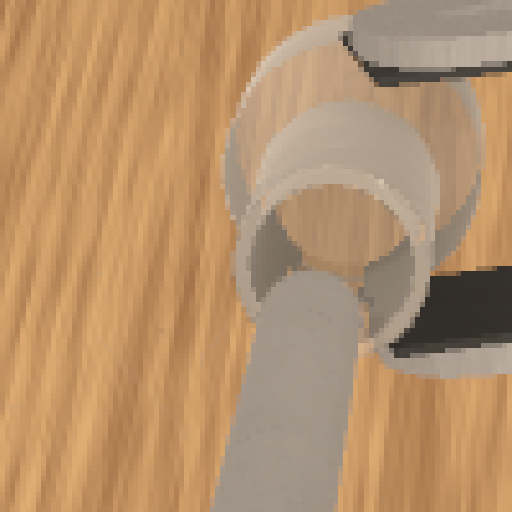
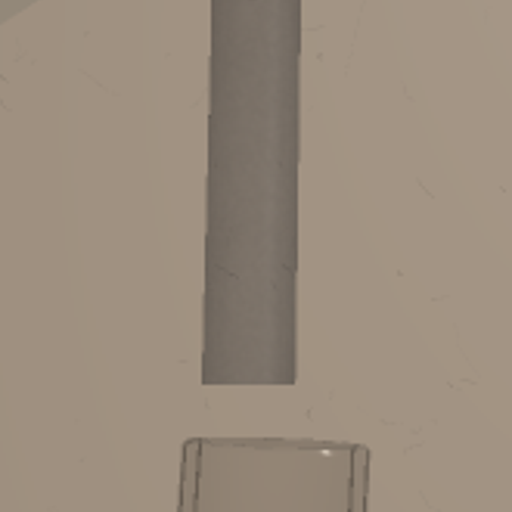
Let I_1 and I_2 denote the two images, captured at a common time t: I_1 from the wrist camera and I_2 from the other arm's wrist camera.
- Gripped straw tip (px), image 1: (311, 319)
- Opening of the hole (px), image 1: (331, 266)
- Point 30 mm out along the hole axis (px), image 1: (311, 359)
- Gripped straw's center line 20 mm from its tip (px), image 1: (296, 394)
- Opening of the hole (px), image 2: (276, 443)
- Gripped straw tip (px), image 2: (248, 384)
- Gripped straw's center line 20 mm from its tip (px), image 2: (252, 196)
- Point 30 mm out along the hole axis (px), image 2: (294, 157)
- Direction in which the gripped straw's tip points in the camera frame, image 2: [0.00, 0.97, -0.23]
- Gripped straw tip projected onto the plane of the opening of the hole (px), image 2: (245, 440)
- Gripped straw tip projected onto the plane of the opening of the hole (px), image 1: (315, 302)
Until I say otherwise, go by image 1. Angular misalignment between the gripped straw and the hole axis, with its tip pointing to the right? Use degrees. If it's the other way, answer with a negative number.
-0.6
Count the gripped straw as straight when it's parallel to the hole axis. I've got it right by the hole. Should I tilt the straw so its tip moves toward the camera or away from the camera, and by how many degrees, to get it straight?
Tip away from the camera, 2.5°
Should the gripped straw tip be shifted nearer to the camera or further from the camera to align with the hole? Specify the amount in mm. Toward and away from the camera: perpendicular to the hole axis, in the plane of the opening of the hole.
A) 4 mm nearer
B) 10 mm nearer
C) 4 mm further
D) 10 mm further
A
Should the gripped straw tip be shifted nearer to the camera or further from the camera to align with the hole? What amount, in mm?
4 mm nearer
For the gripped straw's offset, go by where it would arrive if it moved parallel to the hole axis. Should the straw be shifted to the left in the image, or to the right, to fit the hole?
It should be shifted to the right.
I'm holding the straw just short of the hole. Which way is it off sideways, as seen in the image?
Left.
